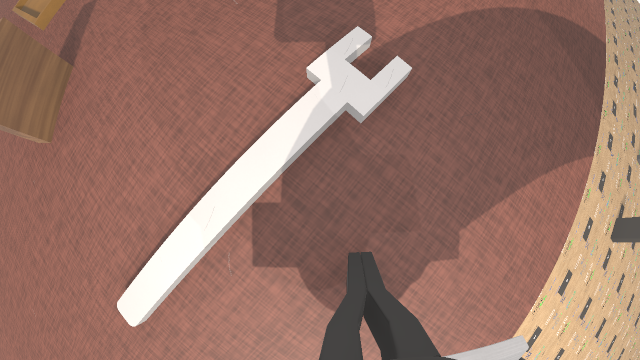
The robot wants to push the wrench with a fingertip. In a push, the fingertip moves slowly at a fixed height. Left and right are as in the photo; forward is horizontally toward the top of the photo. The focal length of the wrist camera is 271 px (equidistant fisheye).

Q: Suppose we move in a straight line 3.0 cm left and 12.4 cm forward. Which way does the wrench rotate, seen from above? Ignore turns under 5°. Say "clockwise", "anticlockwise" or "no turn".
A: anticlockwise
